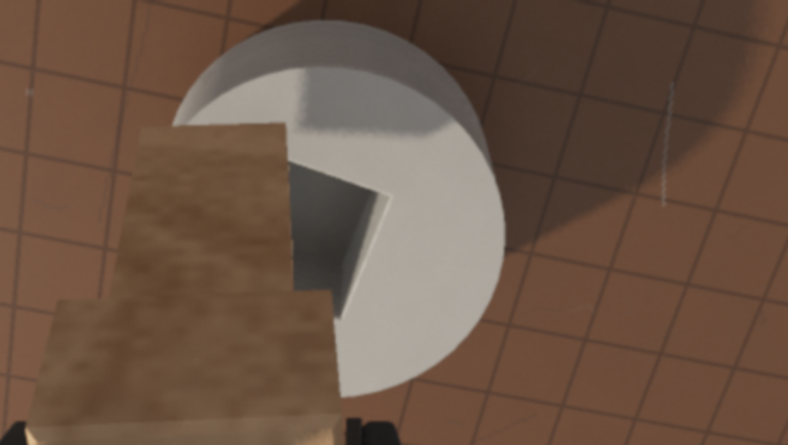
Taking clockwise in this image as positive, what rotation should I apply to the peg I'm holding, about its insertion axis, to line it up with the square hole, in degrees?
+21.0°
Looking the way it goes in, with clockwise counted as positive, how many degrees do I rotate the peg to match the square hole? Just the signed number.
+21.0
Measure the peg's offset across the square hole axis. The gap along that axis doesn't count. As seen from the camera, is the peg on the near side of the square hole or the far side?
near
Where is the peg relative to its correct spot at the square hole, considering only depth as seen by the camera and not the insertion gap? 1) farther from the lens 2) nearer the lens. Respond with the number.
2
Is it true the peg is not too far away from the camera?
Yes
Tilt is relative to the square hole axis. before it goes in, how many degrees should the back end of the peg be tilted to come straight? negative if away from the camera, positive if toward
+3.1°
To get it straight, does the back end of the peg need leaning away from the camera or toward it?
Toward the camera
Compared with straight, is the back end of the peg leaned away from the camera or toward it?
Away from the camera
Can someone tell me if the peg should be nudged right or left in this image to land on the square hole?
It should be nudged right.
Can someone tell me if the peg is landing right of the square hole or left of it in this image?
It's landing left of it.
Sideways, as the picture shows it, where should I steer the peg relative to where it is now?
Further right
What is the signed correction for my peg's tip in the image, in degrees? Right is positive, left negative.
3.8°
